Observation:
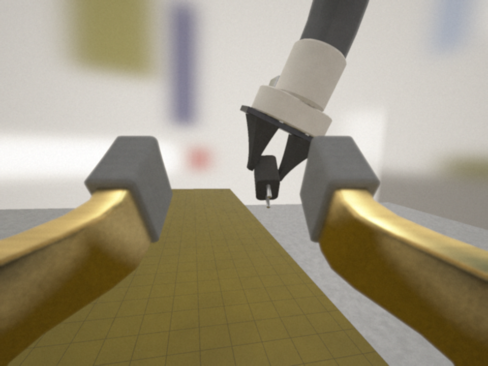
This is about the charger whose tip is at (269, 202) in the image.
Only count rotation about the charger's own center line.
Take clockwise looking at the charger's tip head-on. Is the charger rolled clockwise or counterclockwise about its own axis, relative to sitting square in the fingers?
counterclockwise
